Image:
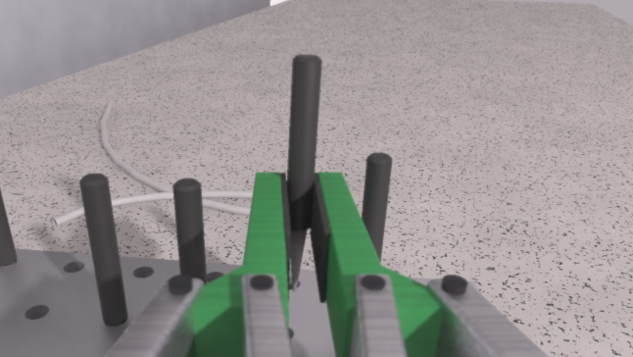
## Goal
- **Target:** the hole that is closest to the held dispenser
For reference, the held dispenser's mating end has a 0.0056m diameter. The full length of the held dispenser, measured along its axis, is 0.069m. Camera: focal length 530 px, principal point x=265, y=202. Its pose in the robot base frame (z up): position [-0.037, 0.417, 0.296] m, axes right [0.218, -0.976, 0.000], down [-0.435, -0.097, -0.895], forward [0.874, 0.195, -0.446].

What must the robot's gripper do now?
Swing the held dispenser's back end 4 degrees to the near side, pivoting on its tip. Move the held dispenser 3 mm left and 7 mm to the near side. Then guide it straight in.
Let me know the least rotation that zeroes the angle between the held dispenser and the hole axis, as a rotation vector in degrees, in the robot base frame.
[-1, -4, 0]
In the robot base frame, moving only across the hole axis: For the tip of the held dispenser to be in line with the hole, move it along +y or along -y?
+y
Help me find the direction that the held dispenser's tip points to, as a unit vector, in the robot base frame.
[-0.07, 0.01, -1.00]
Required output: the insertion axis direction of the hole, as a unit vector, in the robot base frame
[0.00, 0.00, -1.00]
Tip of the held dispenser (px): x=294, y=290
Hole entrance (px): x=281, y=333
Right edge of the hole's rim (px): x=294, y=333
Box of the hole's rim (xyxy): [269, 325, 294, 341]
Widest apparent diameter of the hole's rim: 24 px
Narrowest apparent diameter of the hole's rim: 16 px
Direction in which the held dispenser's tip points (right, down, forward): [-0.03, 0.92, 0.38]
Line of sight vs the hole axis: 50 degrees
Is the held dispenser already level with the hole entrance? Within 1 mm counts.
No
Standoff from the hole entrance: 11 mm
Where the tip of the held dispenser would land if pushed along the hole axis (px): x=293, y=318
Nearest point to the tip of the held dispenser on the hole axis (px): x=282, y=304
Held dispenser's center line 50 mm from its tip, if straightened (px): x=298, y=133
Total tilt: 4 degrees
